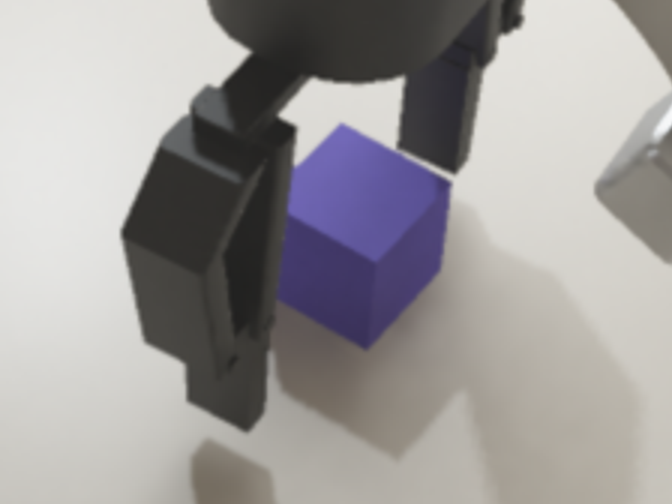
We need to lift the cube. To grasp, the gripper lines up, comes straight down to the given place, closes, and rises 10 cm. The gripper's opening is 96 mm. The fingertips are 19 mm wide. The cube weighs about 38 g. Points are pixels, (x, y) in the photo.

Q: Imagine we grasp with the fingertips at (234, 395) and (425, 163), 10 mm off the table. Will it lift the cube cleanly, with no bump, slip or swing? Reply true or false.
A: true
